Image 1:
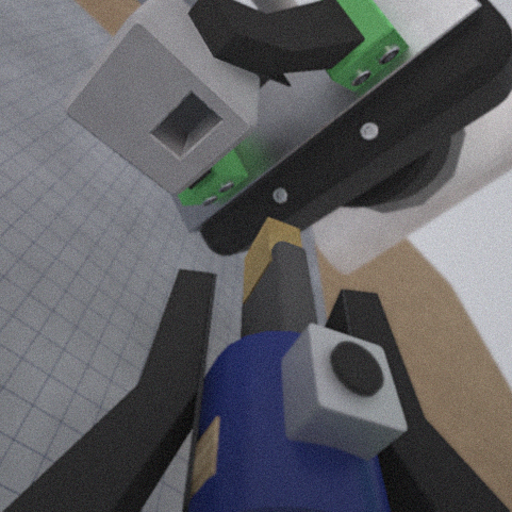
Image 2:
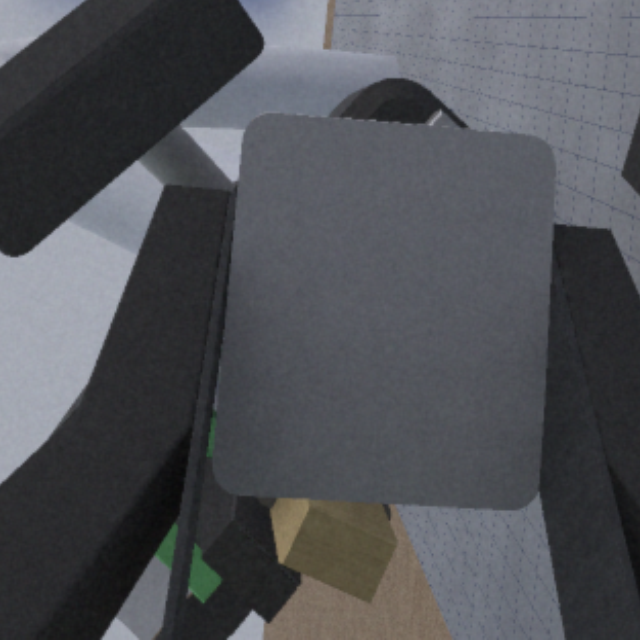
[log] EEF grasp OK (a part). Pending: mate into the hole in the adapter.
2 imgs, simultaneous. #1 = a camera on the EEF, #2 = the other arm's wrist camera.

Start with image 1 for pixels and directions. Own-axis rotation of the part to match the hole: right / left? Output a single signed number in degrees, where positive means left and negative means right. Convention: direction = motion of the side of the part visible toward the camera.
-22
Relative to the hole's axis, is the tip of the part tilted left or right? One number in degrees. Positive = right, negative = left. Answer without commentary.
-1
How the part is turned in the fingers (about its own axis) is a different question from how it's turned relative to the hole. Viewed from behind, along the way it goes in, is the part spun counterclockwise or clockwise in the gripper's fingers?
clockwise
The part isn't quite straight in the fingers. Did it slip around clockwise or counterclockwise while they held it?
It slipped around clockwise, 16 degrees.
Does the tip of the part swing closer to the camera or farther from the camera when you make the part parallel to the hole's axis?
closer
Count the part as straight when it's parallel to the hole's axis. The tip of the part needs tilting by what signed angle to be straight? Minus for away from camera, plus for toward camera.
+5°
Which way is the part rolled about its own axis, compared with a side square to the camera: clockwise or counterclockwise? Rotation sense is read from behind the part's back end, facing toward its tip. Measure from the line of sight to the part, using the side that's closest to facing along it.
clockwise
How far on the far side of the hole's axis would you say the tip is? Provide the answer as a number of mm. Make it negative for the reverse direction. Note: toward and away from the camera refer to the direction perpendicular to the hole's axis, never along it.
+19
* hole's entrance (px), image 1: (185, 127)
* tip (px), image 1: (271, 242)
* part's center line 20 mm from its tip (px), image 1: (274, 322)
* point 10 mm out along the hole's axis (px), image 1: (174, 157)
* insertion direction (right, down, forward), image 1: [0.08, -0.60, 0.80]
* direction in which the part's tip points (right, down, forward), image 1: [0.05, -0.53, 0.85]
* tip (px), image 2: (340, 555)
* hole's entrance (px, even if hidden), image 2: (329, 300)
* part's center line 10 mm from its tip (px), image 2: (324, 503)
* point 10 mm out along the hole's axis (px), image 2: (322, 279)
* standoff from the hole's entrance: 6 mm
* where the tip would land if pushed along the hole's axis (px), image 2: (346, 587)
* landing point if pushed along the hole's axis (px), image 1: (271, 223)
